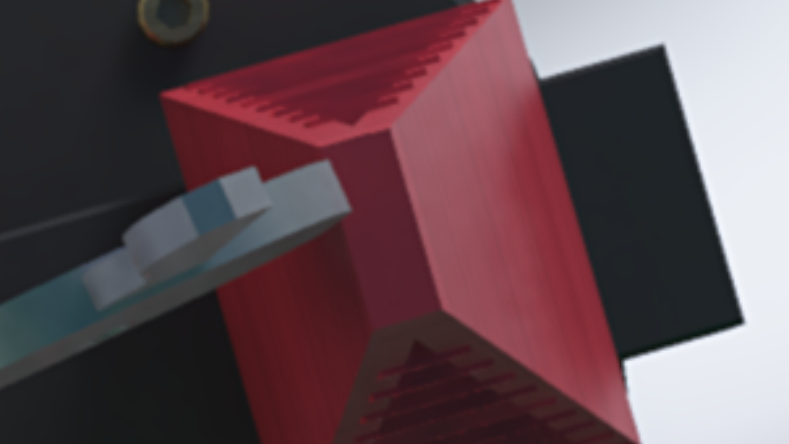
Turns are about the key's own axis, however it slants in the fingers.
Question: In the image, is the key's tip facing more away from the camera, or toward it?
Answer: Toward

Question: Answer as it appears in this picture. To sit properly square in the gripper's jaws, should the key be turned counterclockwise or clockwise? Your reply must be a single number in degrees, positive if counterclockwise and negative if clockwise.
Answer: -9

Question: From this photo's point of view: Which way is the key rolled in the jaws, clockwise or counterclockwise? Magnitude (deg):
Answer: Counterclockwise, 9°

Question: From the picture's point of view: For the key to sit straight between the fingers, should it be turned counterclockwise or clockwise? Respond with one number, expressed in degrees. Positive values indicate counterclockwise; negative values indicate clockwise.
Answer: -9
